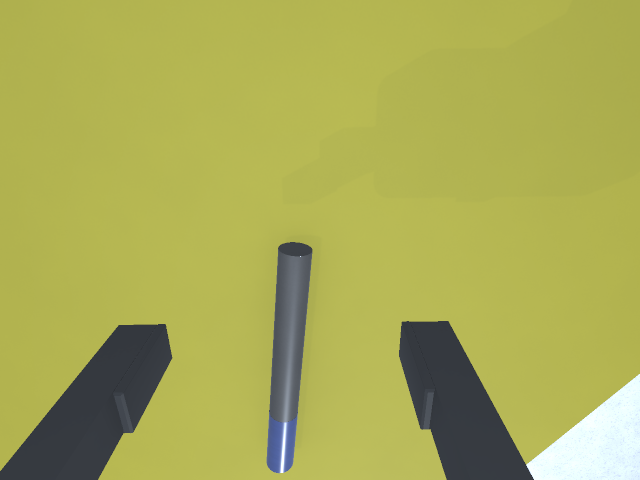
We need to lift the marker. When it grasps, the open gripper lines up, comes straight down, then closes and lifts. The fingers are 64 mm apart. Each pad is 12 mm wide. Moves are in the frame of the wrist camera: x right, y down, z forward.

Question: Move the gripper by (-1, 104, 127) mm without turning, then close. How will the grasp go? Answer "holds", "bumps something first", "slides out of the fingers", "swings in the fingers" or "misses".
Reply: holds
